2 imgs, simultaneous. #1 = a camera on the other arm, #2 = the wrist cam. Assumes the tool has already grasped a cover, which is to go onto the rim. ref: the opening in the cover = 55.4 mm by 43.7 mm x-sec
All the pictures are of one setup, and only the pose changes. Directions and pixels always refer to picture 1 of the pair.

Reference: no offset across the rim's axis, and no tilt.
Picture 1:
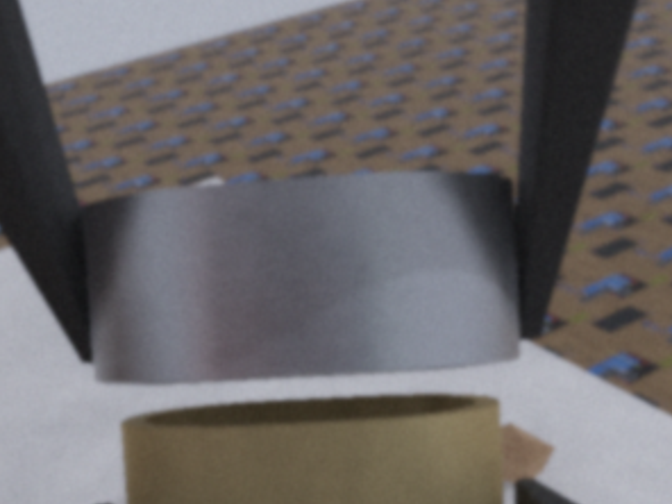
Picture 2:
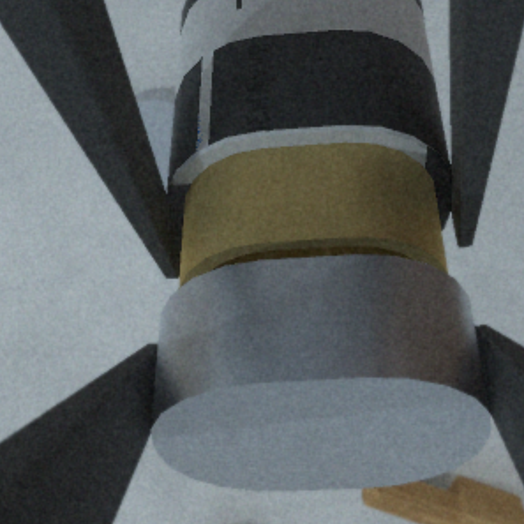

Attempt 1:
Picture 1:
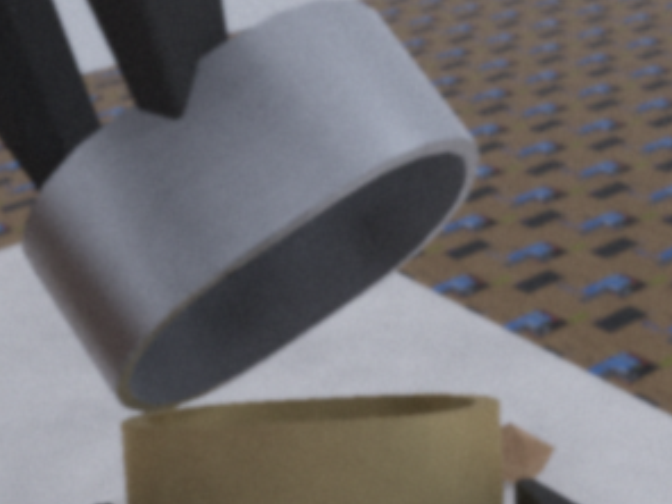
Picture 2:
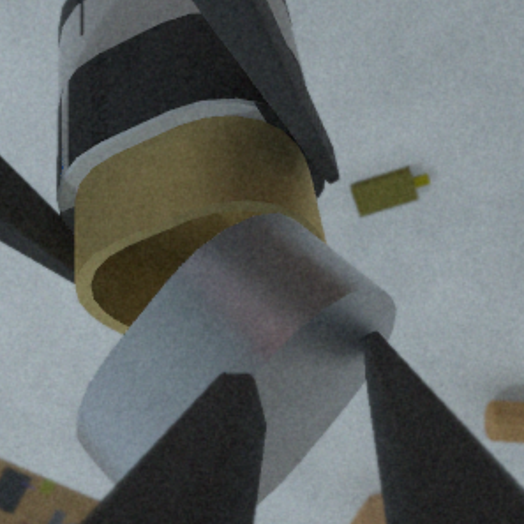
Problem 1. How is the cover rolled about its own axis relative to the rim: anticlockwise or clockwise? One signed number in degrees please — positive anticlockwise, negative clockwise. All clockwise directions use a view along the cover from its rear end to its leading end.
5
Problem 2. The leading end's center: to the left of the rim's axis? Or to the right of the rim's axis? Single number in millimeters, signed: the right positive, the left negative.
-0.2
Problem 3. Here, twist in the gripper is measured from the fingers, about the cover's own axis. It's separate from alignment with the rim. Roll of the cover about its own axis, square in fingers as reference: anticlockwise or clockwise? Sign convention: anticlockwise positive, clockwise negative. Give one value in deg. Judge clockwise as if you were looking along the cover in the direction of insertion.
23
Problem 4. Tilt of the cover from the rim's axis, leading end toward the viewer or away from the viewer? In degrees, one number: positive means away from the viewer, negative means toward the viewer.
-17
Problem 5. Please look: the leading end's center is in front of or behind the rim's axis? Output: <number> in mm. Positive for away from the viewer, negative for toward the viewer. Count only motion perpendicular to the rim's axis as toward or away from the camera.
-3.9
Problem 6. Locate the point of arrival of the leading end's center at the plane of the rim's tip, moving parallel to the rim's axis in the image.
(308, 411)

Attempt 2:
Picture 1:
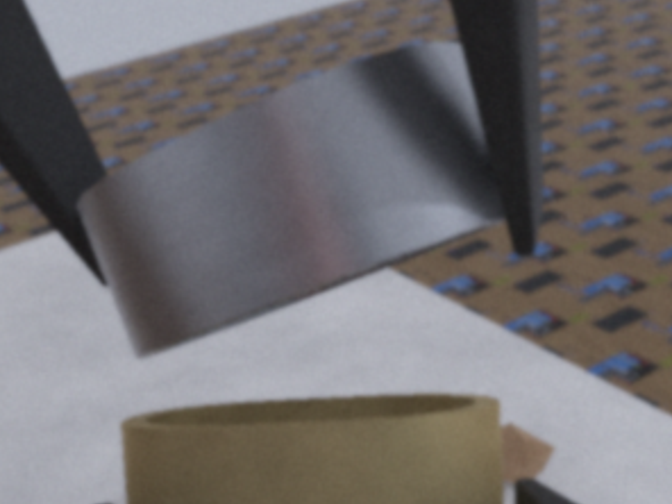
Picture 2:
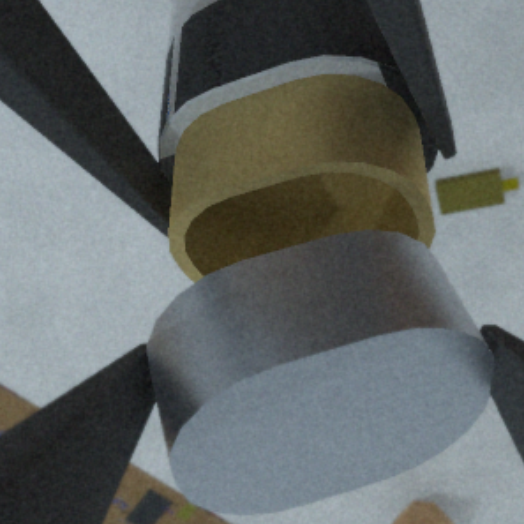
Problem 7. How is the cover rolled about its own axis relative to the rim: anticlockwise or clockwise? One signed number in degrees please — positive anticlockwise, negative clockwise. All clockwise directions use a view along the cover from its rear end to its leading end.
-18
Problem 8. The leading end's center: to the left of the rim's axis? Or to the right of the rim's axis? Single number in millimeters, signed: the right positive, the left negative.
3.4
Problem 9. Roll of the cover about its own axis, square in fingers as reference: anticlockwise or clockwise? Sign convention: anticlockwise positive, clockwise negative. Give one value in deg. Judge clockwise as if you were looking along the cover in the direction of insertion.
1
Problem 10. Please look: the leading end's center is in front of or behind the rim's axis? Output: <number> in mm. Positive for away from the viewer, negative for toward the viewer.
5.0
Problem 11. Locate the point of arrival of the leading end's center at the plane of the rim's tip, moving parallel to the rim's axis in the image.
(333, 404)

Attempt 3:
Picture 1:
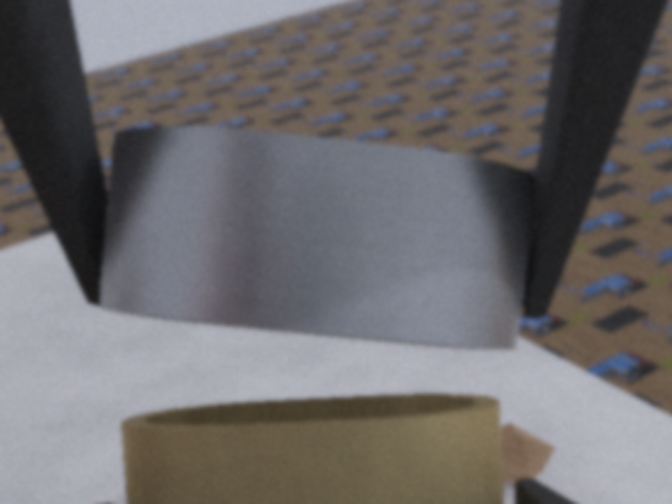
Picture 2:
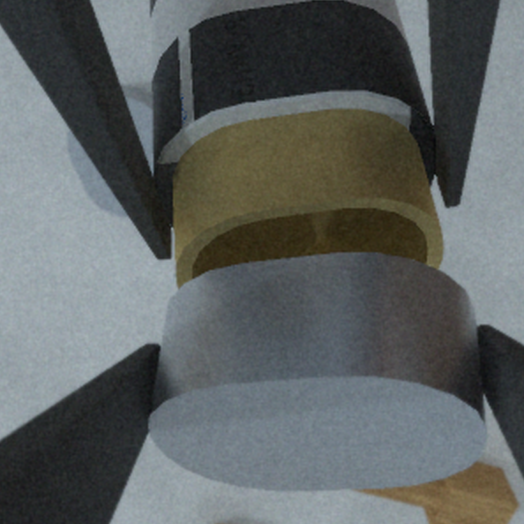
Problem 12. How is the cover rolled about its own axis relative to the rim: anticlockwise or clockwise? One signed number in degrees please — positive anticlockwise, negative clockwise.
10
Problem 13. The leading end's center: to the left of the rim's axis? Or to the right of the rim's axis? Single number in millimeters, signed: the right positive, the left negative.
0.2
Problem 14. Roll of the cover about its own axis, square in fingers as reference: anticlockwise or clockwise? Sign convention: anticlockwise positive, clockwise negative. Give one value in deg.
10
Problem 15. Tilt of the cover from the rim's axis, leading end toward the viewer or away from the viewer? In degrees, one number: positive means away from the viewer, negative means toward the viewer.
1
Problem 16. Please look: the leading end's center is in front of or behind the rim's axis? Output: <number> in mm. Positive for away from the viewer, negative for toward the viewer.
3.1
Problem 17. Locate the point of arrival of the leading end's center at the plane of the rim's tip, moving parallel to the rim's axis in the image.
(311, 406)
